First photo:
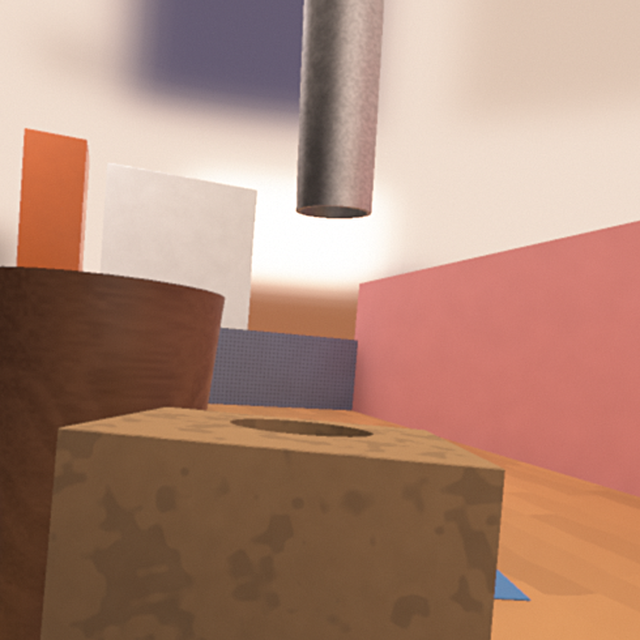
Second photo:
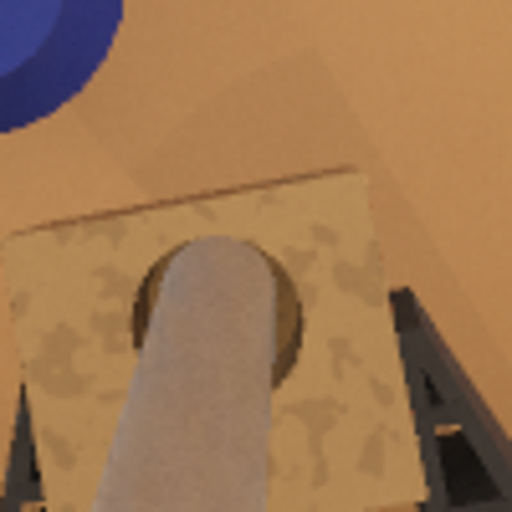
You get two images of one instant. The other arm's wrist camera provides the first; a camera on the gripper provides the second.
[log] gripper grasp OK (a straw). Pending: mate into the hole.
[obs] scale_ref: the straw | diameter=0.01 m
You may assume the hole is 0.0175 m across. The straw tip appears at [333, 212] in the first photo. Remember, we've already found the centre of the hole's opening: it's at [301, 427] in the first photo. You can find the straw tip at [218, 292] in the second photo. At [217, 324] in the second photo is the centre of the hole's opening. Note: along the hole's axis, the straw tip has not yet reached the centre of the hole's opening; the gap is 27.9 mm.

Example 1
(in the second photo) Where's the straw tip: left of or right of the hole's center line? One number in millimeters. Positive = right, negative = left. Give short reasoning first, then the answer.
Tip at [218, 292], hole at [217, 324]
Gap along the axis ≈ 27.9 mm
Pushed straight in, it lands at [224, 273]
Its miss has a component of 7.7 px right
Scale that way ≈ 9.86 px/mm
Offset = 7.7 / 9.86 = 0.8 mm
=> +0.8

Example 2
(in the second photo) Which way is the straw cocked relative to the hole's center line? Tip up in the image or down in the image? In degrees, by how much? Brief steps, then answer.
Tip at [218, 292]
50 mm back along its center line: [192, 443]
If it were straight, that would be at [201, 345]
The difference has a component of 99.0 px down in the image
At about 15.76 px/mm, that's 99.0 / 15.76 = 6.3 mm
Its back end leans asin(6.3 / 50) = 7° that way, so its tip points up in the image
=> Up, 7 deg

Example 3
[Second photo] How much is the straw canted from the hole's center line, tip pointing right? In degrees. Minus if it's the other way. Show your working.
Tip at [218, 292]
50 mm back along its center line: [192, 443]
If it were straight, that would be at [201, 345]
The difference has a component of 9.5 px left
At about 15.33 px/mm, that's 9.5 / 15.33 = 0.6 mm
Its back end leans asin(0.6 / 50) = 1° that way, so its tip points right
=> +1

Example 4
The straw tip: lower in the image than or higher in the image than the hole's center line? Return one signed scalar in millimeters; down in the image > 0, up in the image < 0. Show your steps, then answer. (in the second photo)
Tip at [218, 292], hole at [217, 324]
Gap along the axis ≈ 27.9 mm
Pushed straight in, it lands at [224, 273]
Its miss has a component of 50.7 px up in the image
Scale that way ≈ 10.06 px/mm
Offset = 50.7 / 10.06 = 5.0 mm
=> -5.0

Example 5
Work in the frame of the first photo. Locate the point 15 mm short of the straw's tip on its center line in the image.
[339, 92]

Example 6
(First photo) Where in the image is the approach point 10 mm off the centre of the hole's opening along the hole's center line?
[308, 345]

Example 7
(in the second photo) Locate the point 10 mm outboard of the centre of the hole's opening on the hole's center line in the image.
[215, 332]

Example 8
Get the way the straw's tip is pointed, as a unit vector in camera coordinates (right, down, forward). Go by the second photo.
[0.06, 0.02, 1.00]

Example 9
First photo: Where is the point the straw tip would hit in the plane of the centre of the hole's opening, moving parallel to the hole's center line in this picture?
[315, 424]

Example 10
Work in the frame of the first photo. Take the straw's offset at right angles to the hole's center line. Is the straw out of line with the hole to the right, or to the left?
right
